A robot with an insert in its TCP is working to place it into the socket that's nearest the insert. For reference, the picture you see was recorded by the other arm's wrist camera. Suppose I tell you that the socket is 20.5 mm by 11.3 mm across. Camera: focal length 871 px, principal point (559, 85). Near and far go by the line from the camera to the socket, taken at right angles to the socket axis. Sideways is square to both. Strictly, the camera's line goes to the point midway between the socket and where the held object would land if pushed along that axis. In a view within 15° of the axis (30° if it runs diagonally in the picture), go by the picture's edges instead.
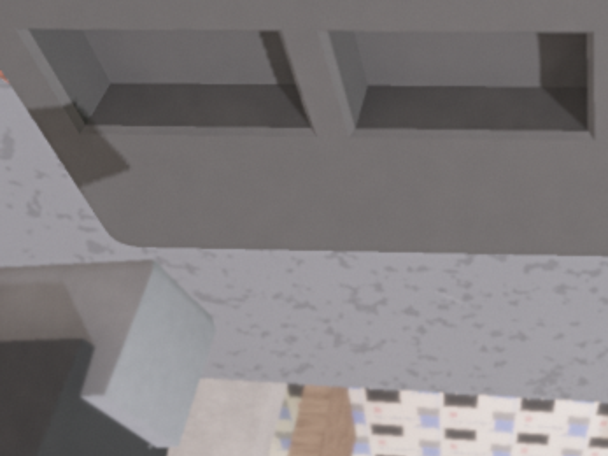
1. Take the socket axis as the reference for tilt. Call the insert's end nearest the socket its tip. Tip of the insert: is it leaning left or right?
Left.

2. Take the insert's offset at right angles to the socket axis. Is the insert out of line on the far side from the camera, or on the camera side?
On the far side from the camera, 2.2 mm.

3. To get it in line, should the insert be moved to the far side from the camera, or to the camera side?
To the camera side, 2.2 mm.

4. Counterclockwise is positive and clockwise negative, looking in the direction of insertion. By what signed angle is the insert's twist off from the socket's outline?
+7.5°

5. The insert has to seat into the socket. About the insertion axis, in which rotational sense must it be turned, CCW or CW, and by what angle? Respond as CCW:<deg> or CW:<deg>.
CW:7.5

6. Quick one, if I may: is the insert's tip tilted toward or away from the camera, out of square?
Toward
